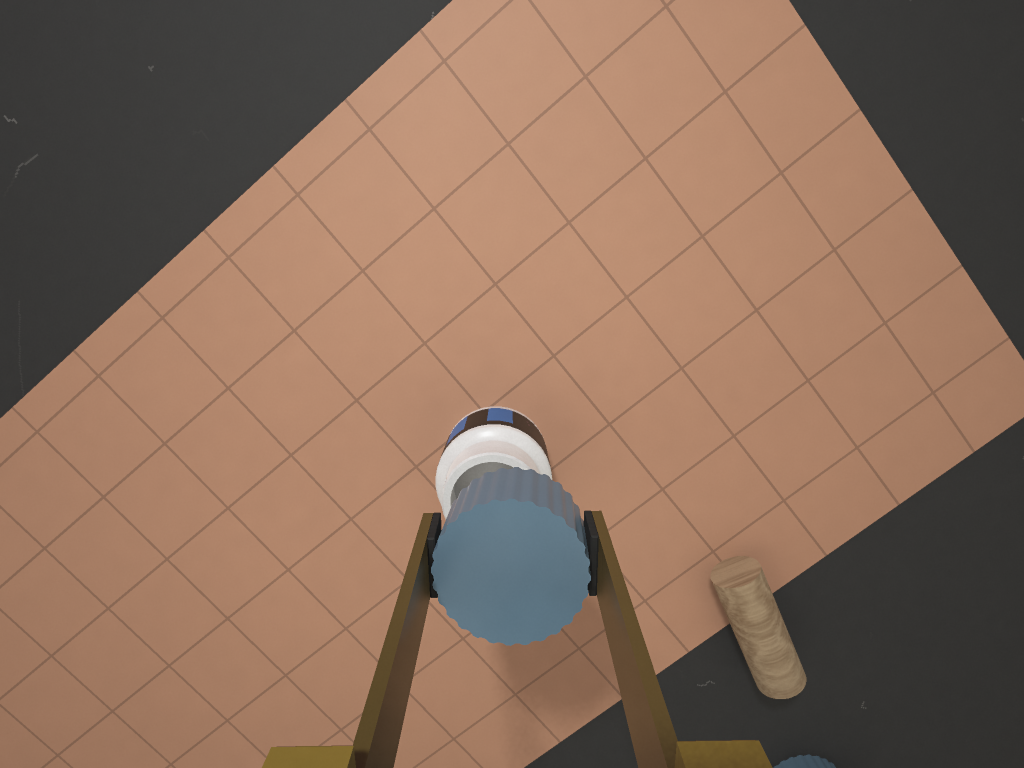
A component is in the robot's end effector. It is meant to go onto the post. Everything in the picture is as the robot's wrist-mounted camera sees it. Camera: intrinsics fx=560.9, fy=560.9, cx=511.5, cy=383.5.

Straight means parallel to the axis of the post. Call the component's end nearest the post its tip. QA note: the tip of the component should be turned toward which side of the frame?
Left
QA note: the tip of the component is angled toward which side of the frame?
Right
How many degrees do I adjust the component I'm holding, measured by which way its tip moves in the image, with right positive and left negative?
-4°
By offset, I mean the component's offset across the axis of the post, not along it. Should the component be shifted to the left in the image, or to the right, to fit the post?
It should be shifted to the left.
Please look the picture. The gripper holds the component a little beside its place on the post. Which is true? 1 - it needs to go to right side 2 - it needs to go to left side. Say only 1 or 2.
2
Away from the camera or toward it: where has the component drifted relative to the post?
Toward it
